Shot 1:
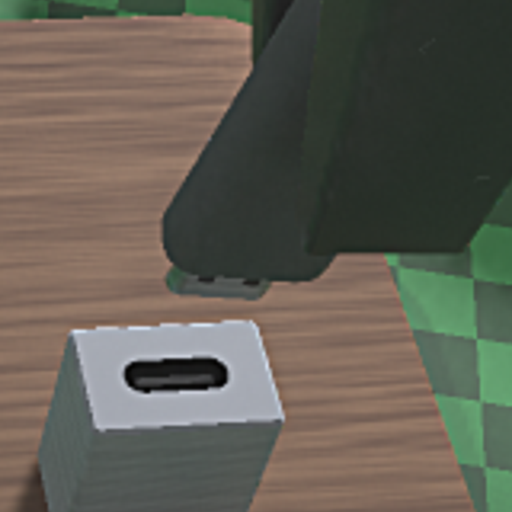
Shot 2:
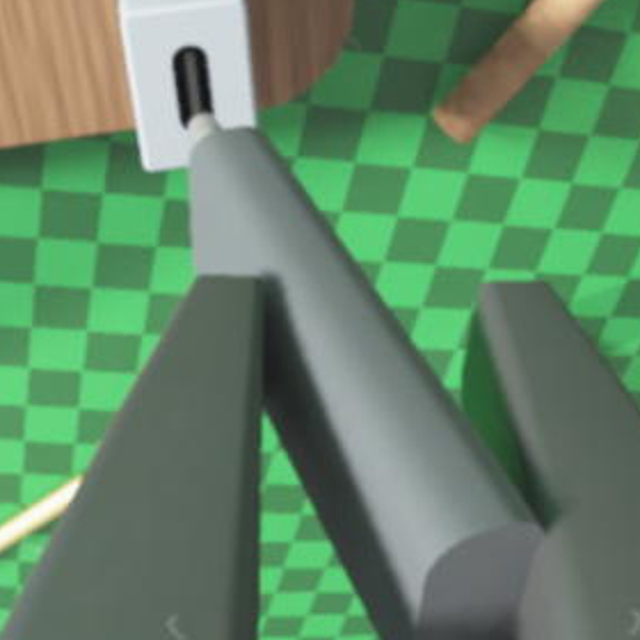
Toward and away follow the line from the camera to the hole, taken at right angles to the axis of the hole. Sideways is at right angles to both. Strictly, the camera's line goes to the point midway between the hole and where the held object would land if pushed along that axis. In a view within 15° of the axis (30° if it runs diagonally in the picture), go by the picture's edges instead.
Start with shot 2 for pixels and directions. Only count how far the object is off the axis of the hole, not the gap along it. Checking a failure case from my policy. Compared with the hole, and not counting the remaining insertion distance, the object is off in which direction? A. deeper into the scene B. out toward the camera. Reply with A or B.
B
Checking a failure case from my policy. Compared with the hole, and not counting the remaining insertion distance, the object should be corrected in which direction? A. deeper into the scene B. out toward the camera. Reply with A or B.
A
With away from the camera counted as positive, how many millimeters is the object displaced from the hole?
-0.7 mm
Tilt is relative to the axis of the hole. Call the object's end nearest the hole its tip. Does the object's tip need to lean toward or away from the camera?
It needs to lean toward the camera.
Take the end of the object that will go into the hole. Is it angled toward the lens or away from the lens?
Away from the lens
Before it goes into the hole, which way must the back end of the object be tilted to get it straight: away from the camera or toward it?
The back end must be tilted 3° away from the camera.
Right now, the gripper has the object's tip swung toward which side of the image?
Left
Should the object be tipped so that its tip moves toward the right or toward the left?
Its tip should move toward the right.
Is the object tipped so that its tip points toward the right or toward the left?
Its tip points toward the left.
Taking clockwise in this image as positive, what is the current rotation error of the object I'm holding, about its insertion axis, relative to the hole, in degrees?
+5°
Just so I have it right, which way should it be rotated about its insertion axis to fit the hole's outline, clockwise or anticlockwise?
Anticlockwise
